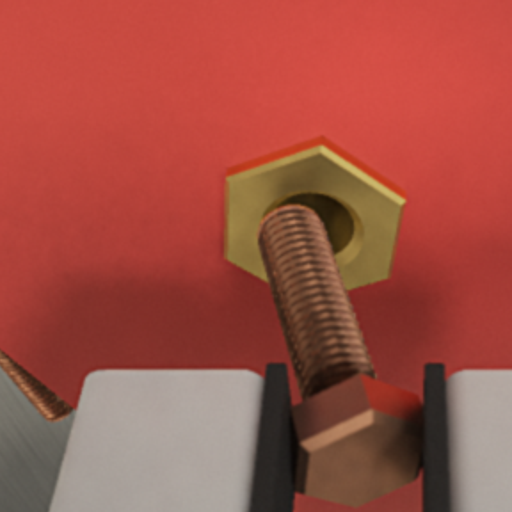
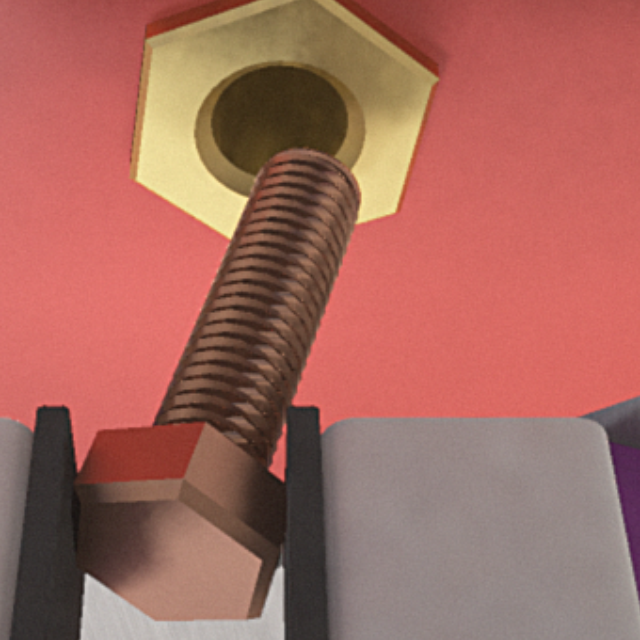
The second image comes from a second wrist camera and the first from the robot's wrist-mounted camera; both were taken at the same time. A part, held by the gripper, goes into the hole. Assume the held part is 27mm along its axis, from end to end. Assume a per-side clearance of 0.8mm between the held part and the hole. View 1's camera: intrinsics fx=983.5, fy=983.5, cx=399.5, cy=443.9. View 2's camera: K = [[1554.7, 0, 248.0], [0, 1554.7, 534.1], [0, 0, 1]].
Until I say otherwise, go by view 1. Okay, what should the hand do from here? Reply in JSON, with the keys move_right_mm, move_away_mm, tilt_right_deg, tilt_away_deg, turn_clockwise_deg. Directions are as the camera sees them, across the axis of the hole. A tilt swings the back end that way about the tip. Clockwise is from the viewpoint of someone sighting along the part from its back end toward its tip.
{"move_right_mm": 2.0, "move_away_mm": 1.7, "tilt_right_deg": -15, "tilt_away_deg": 3, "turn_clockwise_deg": 0}
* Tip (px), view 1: (289, 231)
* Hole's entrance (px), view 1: (312, 233)
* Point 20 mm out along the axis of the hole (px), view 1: (297, 401)
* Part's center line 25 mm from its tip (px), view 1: (358, 449)
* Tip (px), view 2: (310, 189)
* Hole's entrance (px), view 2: (279, 134)
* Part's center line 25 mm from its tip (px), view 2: (176, 535)
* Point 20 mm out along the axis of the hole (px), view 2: (285, 401)
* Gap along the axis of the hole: 2.2 mm
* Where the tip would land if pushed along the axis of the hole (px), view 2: (309, 164)
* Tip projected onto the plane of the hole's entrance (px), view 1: (291, 215)
